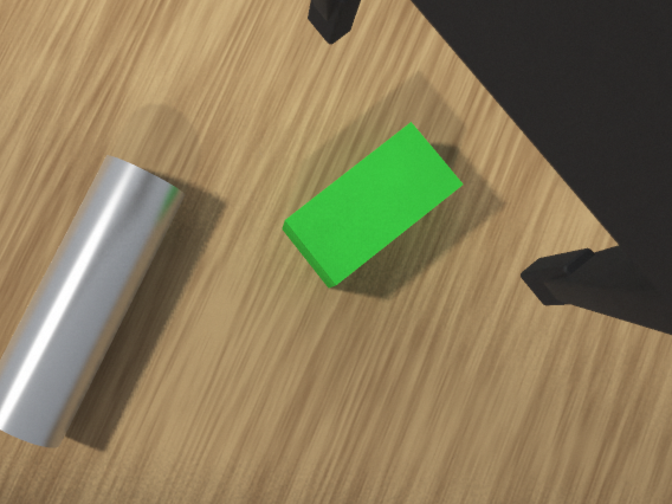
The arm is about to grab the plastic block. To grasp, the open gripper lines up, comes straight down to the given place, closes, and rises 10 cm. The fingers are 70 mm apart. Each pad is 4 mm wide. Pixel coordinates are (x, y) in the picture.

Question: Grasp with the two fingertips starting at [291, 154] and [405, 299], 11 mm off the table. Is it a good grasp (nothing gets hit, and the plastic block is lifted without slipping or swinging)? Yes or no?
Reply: Yes
